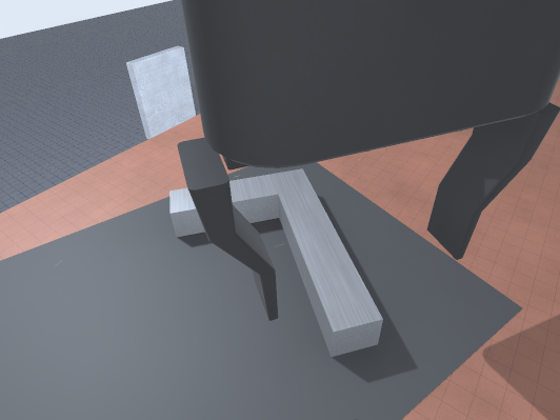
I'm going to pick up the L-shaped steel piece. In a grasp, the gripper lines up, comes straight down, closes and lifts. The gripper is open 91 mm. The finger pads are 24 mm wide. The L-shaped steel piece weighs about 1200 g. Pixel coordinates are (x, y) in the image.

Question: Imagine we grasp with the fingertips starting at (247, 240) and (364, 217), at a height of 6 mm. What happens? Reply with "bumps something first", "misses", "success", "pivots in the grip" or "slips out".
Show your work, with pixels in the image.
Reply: Way in: clear.
The fingers overlap it by 18 mm from their tips.
Width at the pads: 27 mm
Once gripped, the pads press on it head-on.
Weight: about 1200 g
Center of mass: (280, 228), 18 mm horizontally from the middle of where it's gripped
The pads can hold that.
Answer: success
